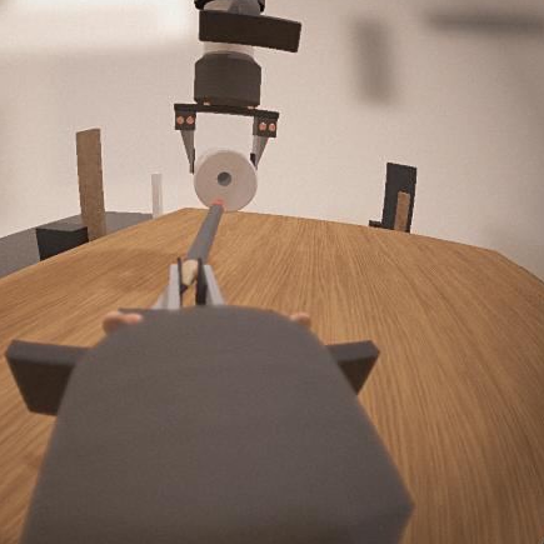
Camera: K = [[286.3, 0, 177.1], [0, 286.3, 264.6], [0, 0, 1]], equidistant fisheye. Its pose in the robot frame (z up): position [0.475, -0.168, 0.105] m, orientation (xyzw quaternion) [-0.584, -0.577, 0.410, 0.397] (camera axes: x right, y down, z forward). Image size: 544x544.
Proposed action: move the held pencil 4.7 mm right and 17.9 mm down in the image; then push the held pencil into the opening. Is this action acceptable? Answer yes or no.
No. That move goes the wrong way. Swing the held pencil's tail end 10° right and 2° up in the image, pivoting on its leading end. Move the held pencil 4.7 mm right and 17.9 mm up in the image. Then slide it straight in.
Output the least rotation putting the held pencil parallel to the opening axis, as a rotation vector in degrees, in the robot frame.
[1, -2, 10]
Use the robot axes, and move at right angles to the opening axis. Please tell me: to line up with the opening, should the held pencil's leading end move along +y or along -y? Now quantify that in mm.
5.0 mm +y
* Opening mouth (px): (224, 179)
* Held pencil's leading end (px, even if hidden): (218, 205)
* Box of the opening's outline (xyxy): [217, 171, 231, 186]
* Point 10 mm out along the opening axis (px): (225, 181)
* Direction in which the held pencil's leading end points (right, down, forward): [0.24, -0.45, 0.86]
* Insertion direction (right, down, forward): [0.07, -0.42, 0.91]
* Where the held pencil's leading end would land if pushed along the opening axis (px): (217, 201)
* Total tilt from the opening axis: 10°
